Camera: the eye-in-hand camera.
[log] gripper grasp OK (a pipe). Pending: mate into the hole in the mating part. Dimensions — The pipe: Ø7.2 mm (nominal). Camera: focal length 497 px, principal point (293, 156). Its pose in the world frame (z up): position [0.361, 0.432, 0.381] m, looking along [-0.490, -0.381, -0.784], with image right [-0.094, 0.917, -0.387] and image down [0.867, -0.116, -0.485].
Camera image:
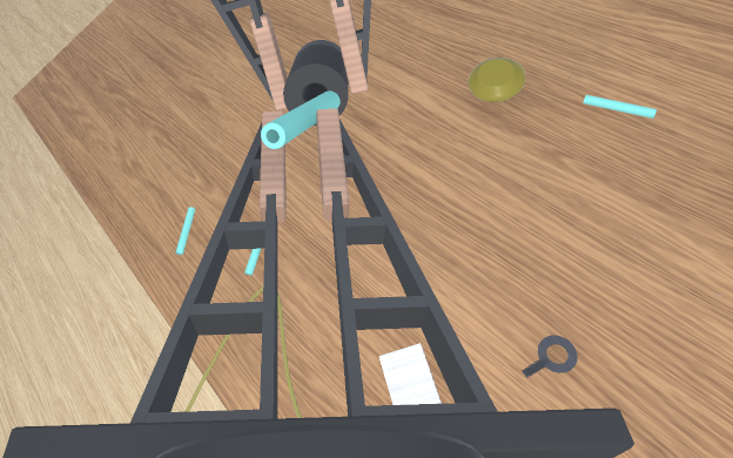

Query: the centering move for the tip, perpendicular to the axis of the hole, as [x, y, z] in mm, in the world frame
[-0.1, -5.0, 1.9]
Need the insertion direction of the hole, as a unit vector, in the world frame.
[-0.83, -0.19, -0.52]
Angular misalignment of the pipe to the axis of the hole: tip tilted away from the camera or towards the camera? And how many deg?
away, 6°
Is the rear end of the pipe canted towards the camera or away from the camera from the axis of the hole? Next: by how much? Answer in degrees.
towards, 6°
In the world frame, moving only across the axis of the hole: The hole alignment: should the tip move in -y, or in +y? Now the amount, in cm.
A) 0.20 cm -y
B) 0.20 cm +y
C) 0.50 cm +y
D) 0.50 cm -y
D
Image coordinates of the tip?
(330, 101)
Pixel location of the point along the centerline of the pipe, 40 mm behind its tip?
(283, 129)
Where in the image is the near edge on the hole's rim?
(317, 83)
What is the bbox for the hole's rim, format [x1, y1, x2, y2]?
[303, 83, 327, 107]
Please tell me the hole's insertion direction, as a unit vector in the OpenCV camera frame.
[0.11, -0.45, 0.89]
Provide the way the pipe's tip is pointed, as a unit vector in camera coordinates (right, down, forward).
[0.38, -0.29, 0.88]
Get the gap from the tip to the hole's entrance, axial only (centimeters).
0.46 cm
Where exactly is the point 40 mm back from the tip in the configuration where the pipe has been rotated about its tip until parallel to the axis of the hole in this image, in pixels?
(323, 152)
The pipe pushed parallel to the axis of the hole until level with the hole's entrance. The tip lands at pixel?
(330, 96)
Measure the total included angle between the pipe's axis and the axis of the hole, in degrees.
18°
